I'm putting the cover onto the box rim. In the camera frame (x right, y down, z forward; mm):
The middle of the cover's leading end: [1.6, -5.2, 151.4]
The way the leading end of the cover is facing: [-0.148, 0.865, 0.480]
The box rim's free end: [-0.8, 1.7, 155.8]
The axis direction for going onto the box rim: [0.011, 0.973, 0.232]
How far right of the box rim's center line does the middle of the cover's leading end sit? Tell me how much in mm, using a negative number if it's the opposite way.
2.5
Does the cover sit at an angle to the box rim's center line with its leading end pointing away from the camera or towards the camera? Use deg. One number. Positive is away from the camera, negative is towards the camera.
15.6
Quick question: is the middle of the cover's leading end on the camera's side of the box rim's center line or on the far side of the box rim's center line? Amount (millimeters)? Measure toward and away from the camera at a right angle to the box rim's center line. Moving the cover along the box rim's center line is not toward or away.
2.7 mm to the camera's side
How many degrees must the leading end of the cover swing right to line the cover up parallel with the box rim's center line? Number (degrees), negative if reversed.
9.1
